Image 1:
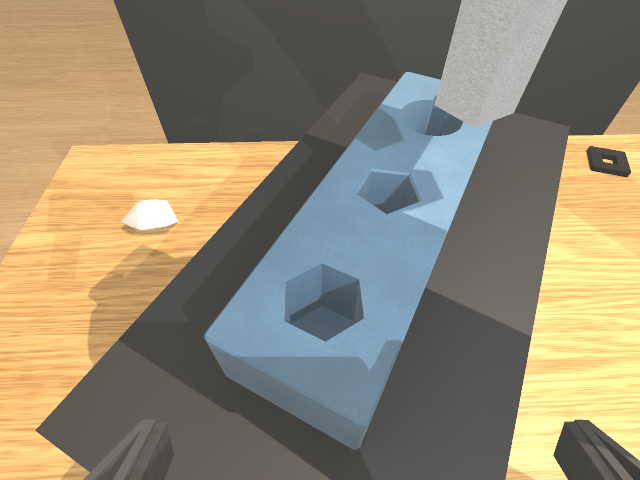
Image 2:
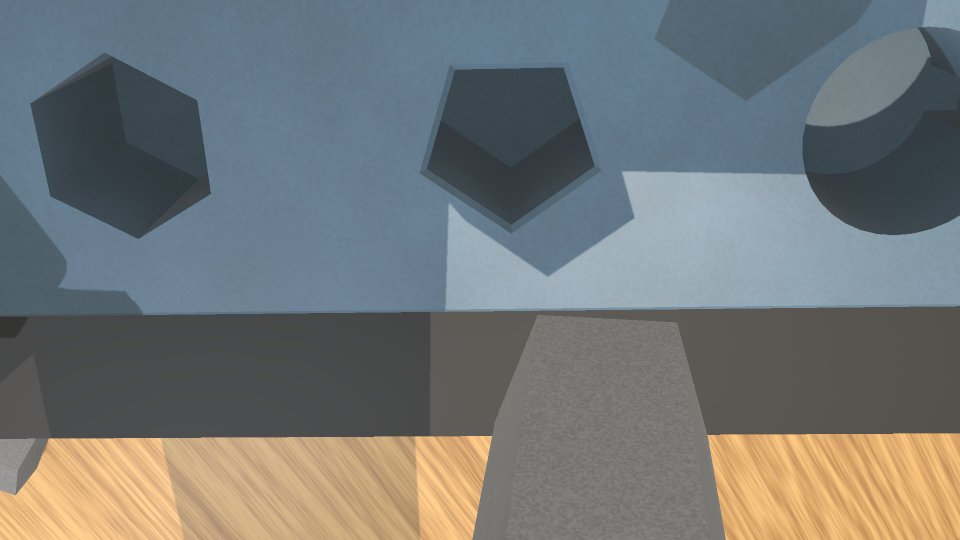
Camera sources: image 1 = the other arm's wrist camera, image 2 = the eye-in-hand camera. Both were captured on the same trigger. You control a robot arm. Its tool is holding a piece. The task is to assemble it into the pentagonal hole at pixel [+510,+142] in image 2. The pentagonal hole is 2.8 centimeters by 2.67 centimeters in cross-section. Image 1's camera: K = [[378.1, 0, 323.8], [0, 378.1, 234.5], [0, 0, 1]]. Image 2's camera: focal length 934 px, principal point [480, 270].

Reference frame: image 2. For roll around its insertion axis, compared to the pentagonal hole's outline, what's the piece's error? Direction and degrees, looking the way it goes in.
Clockwise 2°
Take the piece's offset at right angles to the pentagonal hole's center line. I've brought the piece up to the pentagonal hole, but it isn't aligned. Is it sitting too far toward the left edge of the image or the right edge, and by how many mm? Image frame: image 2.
The right edge, 9 mm
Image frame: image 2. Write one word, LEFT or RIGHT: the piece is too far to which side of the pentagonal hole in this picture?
RIGHT
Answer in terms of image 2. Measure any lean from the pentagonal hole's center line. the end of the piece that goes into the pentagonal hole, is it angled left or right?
right
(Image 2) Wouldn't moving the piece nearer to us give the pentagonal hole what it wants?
Yes
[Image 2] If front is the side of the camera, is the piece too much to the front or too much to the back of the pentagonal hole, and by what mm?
Too much to the back, 23 mm.
